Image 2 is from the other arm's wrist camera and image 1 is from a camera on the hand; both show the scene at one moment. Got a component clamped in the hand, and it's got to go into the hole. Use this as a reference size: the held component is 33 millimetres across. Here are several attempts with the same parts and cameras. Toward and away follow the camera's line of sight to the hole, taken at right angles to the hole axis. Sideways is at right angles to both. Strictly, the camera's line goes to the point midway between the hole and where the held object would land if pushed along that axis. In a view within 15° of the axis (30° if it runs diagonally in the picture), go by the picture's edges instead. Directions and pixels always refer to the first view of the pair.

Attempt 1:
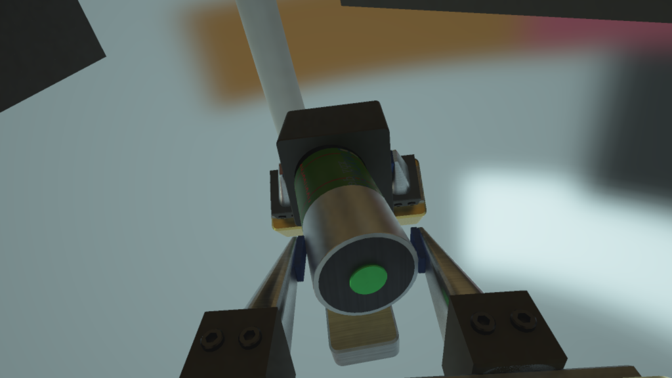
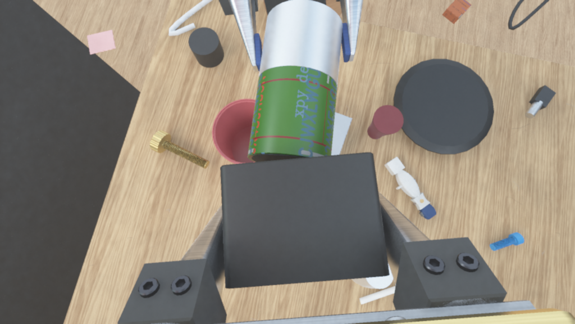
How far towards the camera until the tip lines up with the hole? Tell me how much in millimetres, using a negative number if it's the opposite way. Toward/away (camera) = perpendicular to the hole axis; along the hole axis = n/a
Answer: 0.0
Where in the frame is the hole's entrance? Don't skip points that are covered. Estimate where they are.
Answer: (331, 178)
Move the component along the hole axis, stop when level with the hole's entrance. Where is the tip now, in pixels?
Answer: (331, 178)
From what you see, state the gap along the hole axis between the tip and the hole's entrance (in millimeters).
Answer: 3.1 mm

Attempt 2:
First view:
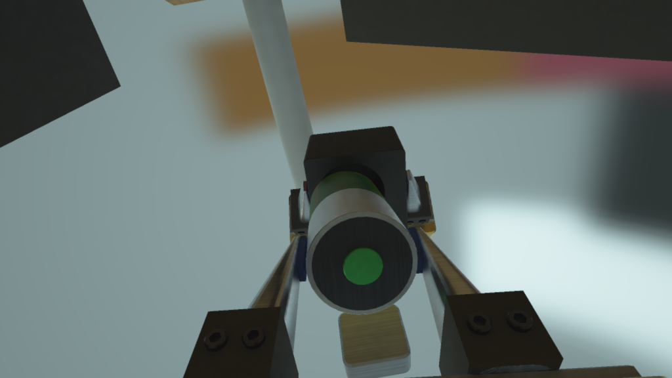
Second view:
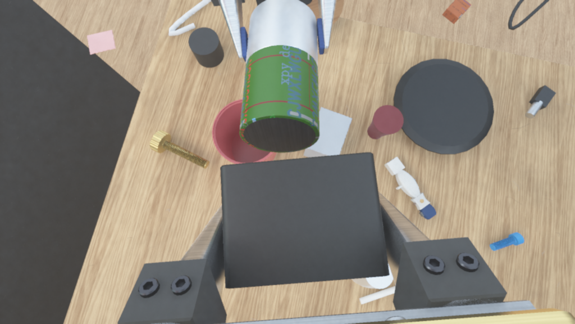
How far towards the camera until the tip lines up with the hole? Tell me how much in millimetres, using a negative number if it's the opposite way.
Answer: -1.9
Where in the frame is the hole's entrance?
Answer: (351, 194)
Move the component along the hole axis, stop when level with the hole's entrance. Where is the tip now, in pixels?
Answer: (345, 191)
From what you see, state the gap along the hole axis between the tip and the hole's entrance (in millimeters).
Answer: 14.8 mm

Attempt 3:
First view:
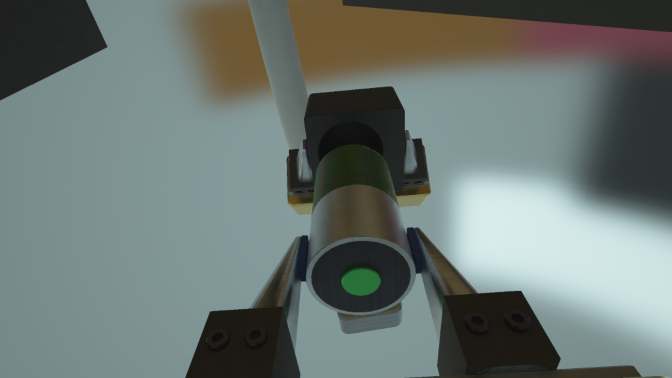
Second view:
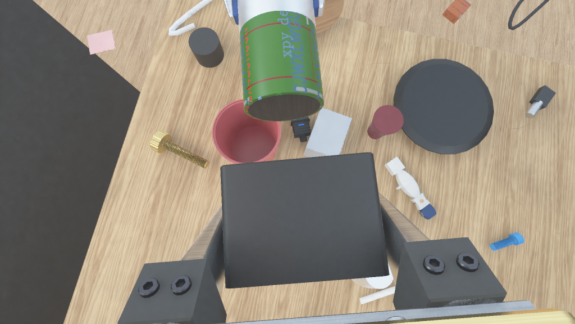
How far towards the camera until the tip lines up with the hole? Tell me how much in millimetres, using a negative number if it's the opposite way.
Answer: 0.0
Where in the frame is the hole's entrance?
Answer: (350, 152)
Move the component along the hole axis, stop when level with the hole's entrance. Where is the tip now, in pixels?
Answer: (350, 152)
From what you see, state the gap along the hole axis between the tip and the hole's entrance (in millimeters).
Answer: 25.7 mm

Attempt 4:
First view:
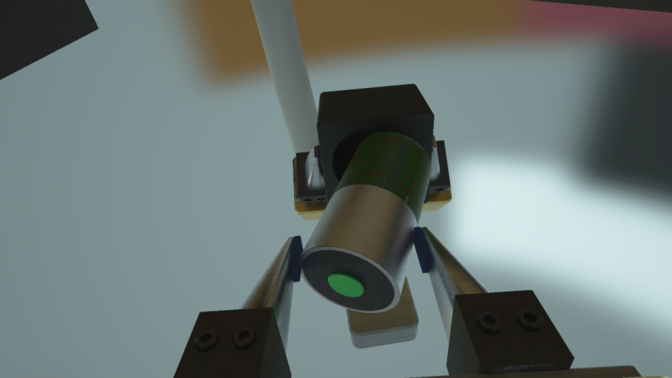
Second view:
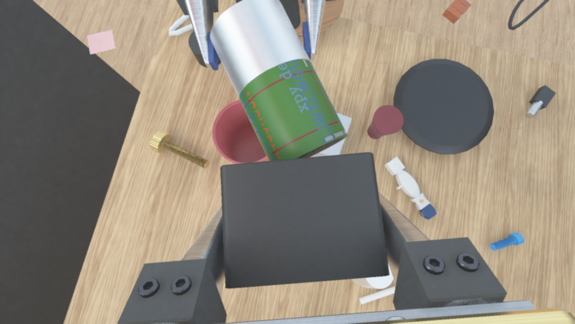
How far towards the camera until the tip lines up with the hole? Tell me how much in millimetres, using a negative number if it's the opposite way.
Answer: -0.2
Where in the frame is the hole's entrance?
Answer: (369, 162)
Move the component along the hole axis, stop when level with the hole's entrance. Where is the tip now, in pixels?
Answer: (390, 157)
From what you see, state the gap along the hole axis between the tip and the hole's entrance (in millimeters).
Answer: 6.1 mm

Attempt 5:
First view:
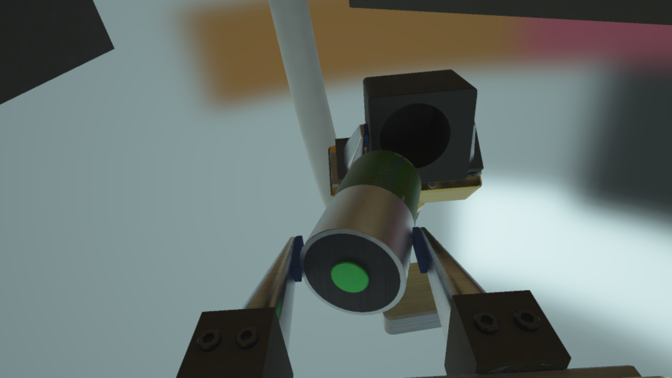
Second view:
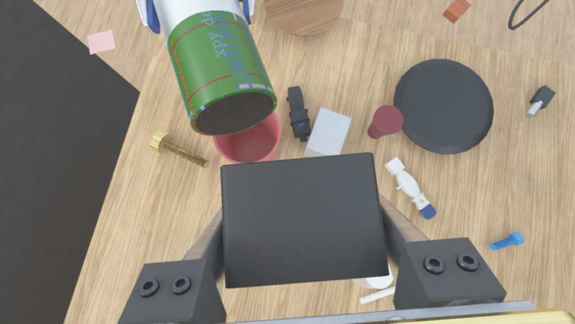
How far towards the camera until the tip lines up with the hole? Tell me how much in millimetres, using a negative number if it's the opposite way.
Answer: 6.5
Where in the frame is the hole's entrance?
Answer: (414, 137)
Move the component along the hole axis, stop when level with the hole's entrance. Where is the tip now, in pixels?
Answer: (378, 163)
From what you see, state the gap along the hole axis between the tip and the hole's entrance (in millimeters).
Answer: 20.5 mm

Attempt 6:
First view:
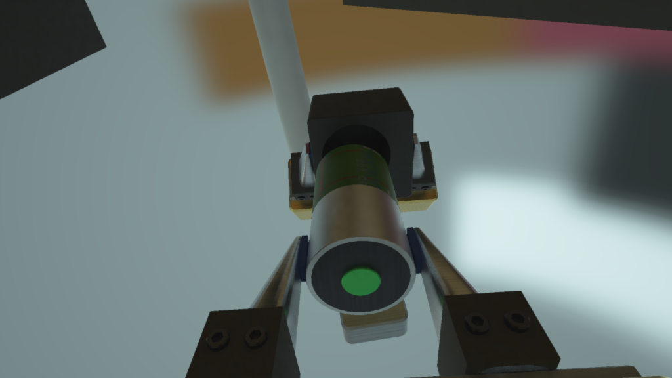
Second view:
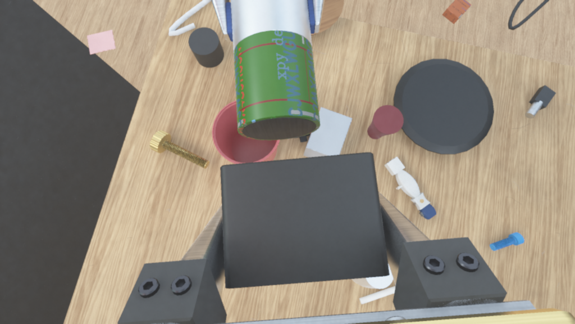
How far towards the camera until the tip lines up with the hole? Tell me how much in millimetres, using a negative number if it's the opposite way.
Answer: 1.7
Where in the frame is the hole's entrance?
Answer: (356, 157)
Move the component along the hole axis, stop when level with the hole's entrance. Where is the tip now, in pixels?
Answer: (351, 160)
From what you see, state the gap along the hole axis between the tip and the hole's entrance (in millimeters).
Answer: 16.5 mm
